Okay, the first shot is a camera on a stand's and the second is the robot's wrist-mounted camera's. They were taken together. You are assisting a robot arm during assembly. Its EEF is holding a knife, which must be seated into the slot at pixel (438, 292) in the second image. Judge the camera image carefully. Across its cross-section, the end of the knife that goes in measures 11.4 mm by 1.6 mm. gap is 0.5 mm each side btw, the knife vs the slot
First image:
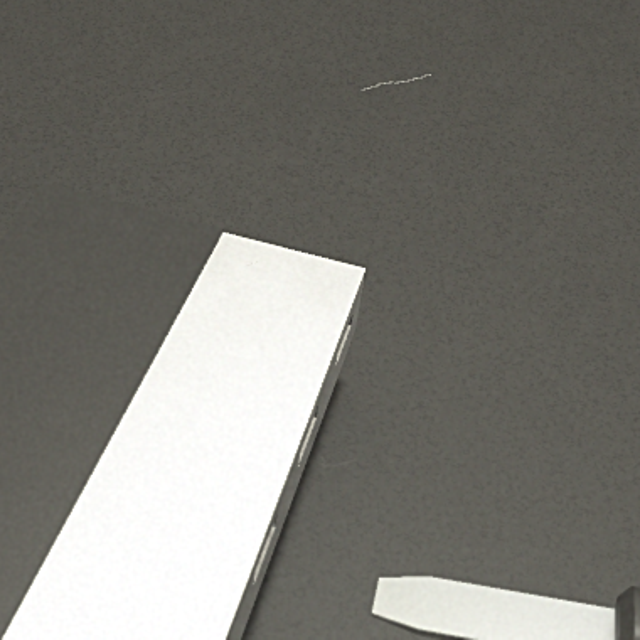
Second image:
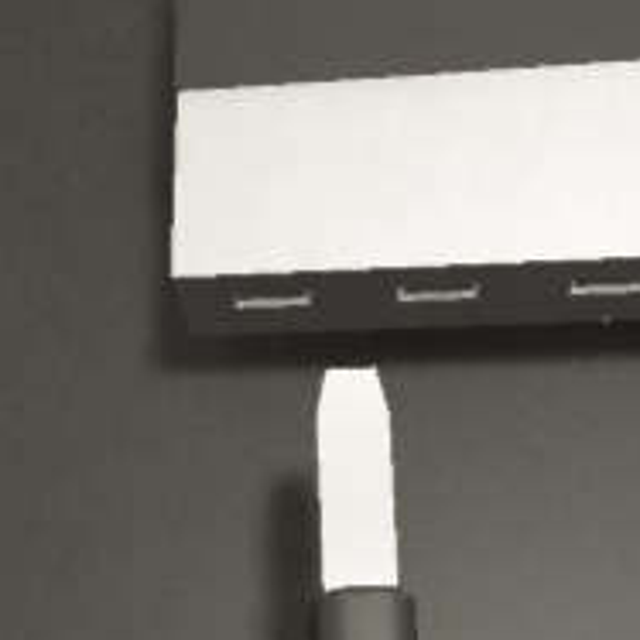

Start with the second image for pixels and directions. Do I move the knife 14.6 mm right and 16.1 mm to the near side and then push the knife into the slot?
Not yet. That move goes the wrong way. Tilt the knife's tail end 4.1° left and 4.7° to the far side, pivoting on its tip. Turn it 5.4° counterclockwise, as seen from its tail end. Shift the knife 14.6 mm right and 16.1 mm to the far side. Then push it straight in.
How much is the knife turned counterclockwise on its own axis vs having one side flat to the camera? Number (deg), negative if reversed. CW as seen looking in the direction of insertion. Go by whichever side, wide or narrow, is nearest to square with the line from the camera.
-6.9
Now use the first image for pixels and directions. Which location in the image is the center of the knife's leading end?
(375, 596)
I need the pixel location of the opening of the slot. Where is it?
(265, 548)
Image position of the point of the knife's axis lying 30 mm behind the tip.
(559, 629)
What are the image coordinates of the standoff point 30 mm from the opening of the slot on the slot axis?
(424, 594)
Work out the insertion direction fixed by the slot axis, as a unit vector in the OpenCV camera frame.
[-0.96, -0.24, 0.15]
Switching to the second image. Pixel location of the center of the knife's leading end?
(350, 371)
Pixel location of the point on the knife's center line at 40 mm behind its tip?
(361, 606)
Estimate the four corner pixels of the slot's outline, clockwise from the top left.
(403, 289), (474, 286), (473, 295), (403, 298)
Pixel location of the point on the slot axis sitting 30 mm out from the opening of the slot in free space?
(434, 457)
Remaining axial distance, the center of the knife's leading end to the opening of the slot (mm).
22.2 mm
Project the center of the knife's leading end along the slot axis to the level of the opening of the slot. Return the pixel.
(353, 238)
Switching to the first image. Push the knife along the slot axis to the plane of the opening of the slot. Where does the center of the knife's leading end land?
(247, 559)
